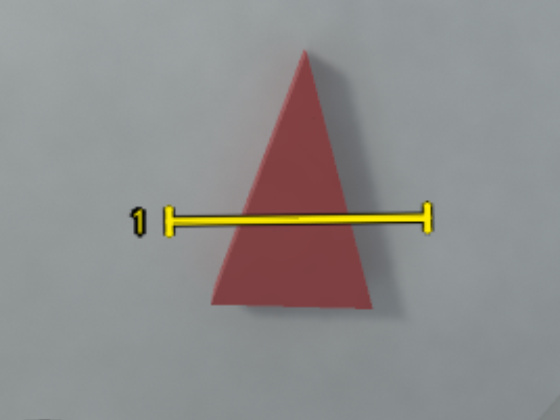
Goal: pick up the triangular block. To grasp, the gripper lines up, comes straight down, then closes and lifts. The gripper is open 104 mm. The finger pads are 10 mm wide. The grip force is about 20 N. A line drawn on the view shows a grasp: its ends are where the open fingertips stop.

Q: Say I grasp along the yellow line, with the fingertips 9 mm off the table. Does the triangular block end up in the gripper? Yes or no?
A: Yes
